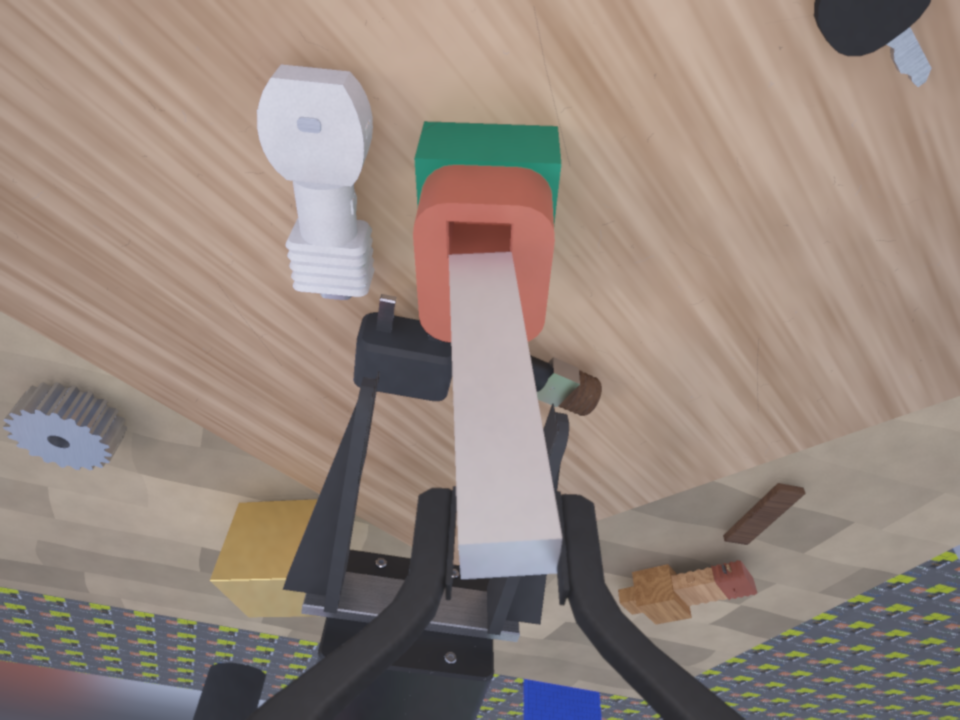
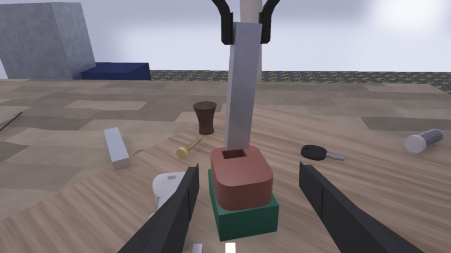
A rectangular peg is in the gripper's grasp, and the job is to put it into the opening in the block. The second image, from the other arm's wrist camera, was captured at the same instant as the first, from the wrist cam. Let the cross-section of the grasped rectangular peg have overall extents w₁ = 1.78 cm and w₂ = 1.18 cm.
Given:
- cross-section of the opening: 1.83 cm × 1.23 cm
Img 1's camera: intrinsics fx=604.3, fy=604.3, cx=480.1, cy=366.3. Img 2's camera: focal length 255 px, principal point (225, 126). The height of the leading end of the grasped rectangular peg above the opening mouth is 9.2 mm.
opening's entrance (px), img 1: (479, 242)
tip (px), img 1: (480, 271)
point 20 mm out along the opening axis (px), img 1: (475, 284)
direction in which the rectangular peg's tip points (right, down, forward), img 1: [-0.06, -0.68, 0.74]
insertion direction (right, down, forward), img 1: [0.05, -0.72, 0.70]
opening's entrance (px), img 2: (234, 153)
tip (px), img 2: (236, 145)
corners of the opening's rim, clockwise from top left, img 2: (221, 151), (242, 148), (246, 155), (224, 158)
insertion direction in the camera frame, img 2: [0.03, 0.90, 0.43]
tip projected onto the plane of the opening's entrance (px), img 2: (236, 155)
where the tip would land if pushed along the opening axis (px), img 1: (482, 252)
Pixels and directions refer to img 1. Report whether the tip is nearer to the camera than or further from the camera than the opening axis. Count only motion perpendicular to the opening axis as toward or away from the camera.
further
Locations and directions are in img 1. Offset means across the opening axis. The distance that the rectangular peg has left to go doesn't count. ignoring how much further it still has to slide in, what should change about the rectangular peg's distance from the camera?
make it closer
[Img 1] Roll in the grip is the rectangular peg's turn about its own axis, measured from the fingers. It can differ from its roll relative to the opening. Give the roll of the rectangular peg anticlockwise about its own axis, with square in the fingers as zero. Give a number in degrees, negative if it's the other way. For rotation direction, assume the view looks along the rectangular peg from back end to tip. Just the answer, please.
4
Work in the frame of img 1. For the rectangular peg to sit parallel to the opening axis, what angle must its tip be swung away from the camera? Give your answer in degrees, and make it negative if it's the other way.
-4
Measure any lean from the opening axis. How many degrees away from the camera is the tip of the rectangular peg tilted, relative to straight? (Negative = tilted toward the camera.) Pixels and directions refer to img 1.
4°
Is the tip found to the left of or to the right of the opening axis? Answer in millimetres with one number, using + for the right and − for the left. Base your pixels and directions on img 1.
1
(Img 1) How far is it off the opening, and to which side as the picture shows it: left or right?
1 mm to the right
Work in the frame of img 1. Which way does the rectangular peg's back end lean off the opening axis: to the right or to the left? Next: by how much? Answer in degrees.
right, 6°
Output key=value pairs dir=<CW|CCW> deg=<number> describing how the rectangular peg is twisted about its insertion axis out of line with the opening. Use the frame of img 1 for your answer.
dir=CCW deg=2
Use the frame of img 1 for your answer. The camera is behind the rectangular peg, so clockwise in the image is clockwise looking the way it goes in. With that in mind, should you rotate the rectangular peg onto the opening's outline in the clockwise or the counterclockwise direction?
Rotate it in the clockwise direction.
